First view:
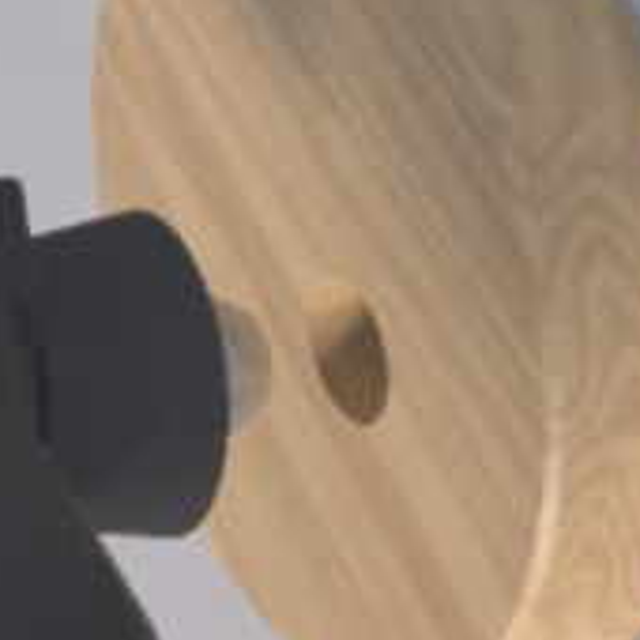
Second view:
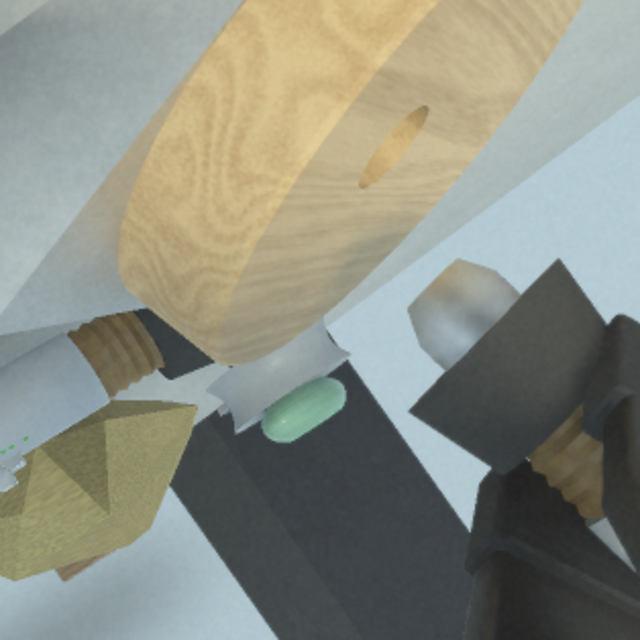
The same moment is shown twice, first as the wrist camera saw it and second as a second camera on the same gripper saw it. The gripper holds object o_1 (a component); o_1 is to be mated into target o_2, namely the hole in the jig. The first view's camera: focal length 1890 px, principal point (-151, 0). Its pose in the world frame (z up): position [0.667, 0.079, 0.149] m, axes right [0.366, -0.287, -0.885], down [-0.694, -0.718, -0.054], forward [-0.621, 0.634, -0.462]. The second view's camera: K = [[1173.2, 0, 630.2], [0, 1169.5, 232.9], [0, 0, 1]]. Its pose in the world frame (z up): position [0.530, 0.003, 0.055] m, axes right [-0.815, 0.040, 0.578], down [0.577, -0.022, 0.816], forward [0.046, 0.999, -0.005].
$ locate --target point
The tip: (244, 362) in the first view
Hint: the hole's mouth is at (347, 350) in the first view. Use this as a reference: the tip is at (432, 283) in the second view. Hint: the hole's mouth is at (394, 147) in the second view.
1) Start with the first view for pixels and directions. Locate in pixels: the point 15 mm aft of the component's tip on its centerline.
(81, 378)
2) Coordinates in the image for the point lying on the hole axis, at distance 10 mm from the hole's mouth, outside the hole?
(249, 372)
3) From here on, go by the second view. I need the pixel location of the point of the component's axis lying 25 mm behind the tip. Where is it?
(576, 422)
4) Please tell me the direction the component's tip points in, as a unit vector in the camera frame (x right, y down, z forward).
[-0.71, -0.70, -0.04]
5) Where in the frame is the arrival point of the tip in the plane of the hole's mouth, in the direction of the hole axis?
(337, 207)
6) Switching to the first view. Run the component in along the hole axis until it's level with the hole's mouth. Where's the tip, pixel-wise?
(403, 328)
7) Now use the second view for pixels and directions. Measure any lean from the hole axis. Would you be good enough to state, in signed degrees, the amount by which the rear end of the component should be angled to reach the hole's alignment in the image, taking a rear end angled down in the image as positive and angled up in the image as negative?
-6°
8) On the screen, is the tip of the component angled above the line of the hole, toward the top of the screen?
Yes
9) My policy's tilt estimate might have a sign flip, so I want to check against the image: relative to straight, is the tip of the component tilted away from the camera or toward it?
The tip is tilted toward the camera.
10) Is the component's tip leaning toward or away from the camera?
It's leaning toward the camera.
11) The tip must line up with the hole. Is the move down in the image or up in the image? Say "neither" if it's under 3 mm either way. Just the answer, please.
Up
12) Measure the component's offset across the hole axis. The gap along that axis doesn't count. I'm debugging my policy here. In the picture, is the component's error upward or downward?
Downward
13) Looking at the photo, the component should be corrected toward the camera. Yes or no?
No
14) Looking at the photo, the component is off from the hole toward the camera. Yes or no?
Yes
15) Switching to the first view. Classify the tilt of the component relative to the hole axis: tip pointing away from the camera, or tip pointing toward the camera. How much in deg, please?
Away, 4 degrees
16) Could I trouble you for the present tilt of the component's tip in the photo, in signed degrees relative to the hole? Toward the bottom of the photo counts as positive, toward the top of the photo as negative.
+6°
